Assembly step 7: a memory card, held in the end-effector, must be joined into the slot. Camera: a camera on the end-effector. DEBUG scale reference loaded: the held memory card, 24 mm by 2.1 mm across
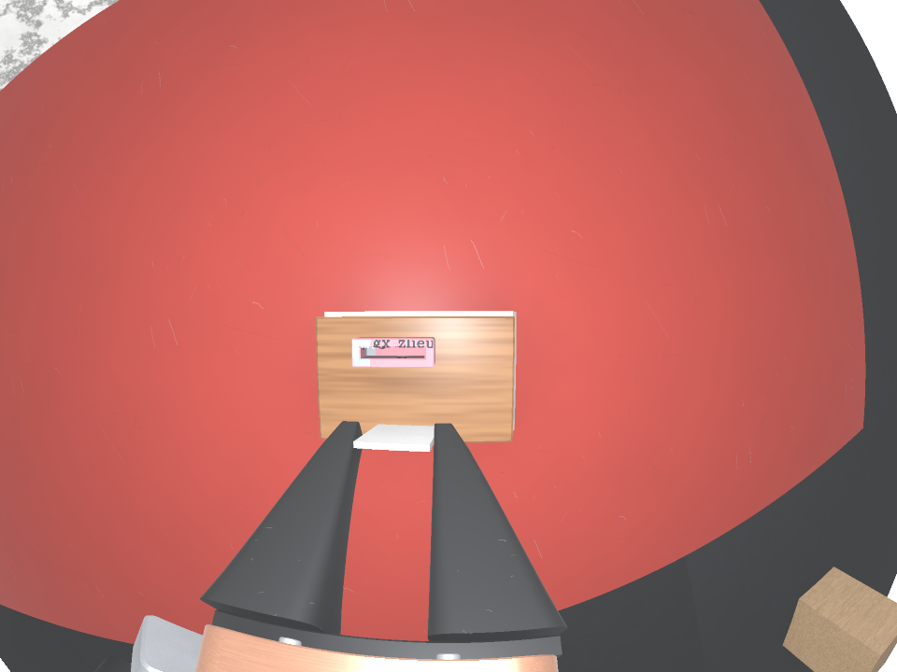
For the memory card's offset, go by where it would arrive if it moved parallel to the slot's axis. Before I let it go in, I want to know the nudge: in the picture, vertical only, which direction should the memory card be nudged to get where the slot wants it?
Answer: Up
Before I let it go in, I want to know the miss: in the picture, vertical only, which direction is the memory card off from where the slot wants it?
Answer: Down
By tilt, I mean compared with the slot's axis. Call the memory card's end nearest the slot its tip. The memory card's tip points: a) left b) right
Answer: b
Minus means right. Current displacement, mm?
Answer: -7.3 mm
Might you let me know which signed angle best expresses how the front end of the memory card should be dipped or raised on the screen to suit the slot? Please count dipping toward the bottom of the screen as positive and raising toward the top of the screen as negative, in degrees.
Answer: -5°
